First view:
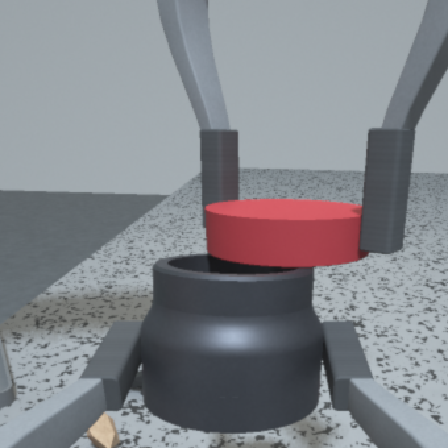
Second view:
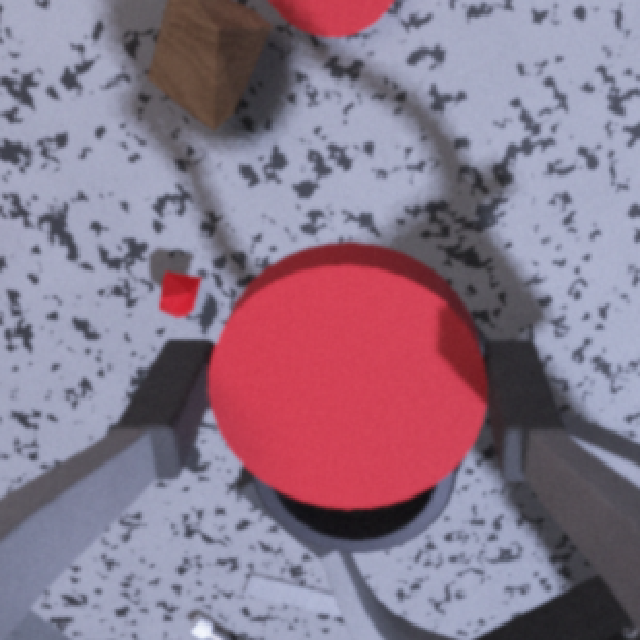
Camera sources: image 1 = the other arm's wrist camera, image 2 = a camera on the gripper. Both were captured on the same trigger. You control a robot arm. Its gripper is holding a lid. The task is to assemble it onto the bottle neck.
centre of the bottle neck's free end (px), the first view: (234, 263)
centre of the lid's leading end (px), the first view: (287, 248)
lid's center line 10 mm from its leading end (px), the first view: (288, 217)
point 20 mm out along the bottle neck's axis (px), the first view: (235, 190)
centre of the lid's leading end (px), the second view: (351, 365)
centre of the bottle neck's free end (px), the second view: (352, 469)
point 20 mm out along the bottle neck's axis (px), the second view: (343, 521)
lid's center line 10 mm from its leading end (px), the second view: (348, 389)
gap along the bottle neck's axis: 2.4 mm
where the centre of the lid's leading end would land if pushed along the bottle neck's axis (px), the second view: (352, 360)
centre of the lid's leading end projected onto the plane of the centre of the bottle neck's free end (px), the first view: (286, 256)

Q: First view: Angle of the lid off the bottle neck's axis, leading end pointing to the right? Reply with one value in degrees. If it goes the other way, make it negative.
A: 1.2

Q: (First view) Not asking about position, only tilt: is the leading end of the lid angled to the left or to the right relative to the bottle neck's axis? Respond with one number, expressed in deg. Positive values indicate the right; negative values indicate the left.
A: 1.2

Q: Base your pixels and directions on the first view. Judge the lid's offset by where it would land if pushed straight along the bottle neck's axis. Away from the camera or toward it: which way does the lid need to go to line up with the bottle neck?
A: toward

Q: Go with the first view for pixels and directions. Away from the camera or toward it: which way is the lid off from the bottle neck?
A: away

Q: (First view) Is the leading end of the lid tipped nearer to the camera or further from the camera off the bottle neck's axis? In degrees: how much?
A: further, 4.8°

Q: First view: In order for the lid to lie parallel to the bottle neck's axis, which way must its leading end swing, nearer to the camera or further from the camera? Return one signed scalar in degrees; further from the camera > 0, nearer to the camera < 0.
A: -4.8

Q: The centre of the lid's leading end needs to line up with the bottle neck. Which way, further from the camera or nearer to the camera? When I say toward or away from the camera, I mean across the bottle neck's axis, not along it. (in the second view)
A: further

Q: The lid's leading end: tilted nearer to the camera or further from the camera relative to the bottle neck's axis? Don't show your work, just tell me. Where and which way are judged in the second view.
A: nearer

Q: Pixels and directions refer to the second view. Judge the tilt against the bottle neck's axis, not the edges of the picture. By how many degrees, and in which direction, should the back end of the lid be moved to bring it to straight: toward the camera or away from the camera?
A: 4.1°, toward the camera
